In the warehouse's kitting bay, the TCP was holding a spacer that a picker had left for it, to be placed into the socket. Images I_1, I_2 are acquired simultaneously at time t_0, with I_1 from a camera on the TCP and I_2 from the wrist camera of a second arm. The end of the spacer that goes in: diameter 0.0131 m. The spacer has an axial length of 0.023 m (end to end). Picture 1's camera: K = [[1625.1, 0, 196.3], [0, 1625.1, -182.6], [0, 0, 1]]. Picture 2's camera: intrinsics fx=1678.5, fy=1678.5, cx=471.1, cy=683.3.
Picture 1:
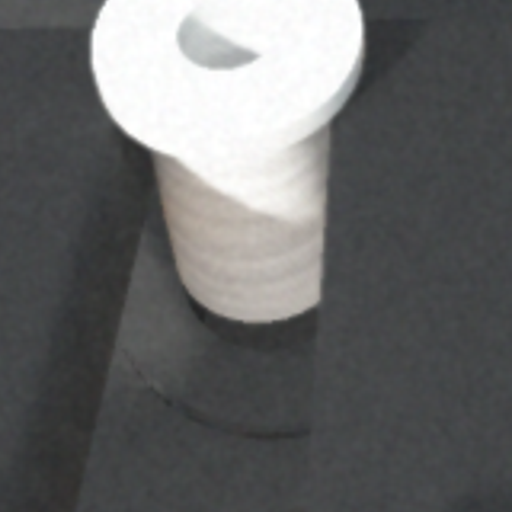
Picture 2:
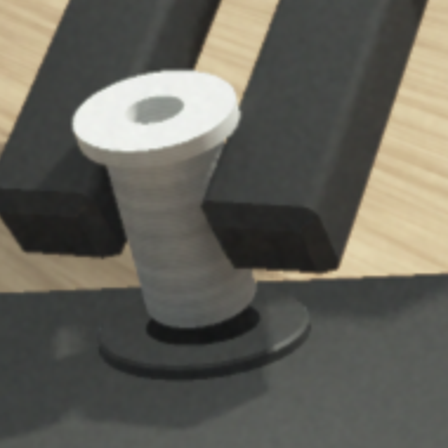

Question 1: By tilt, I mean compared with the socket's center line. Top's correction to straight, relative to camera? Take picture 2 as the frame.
10° away from the camera.
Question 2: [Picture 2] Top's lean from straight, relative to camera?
10° toward the camera.
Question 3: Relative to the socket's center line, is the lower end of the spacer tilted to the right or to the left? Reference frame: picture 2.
right
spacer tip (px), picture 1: (262, 244)
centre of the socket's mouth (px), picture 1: (269, 262)
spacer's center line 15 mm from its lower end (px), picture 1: (239, 114)
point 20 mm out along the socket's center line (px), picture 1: (241, 140)
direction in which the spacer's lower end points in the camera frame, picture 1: [0.13, 0.76, 0.64]
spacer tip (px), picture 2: (201, 295)
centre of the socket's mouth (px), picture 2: (203, 322)
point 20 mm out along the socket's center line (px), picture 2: (177, 154)
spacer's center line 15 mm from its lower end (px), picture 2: (172, 180)
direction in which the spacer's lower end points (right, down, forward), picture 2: [0.10, 0.70, 0.71]
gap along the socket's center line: 0.34 cm
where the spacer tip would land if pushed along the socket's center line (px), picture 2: (205, 322)
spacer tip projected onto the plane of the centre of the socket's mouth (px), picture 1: (266, 262)
